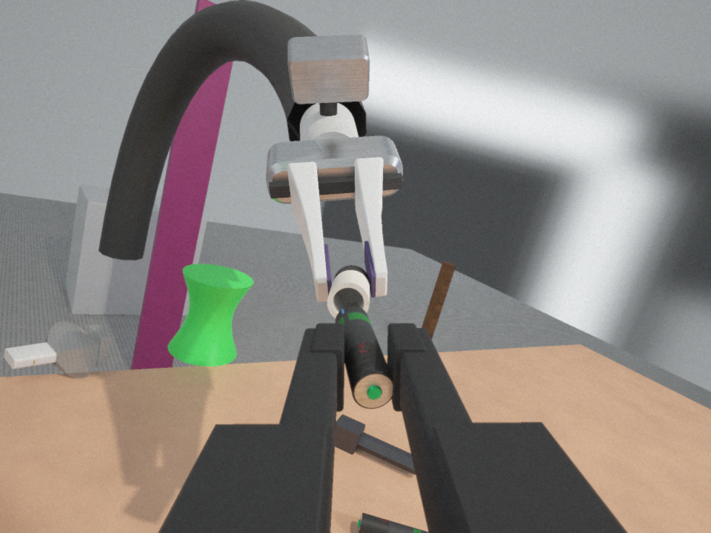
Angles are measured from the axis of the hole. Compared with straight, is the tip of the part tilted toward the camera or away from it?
The tip is tilted 6° toward the camera.
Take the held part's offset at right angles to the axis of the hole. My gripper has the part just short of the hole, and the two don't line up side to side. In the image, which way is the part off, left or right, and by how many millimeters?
Right, 3 mm
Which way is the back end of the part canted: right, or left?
It's canted right.
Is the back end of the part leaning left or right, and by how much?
Right, 12°
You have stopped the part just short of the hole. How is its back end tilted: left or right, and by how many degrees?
Right, 12°
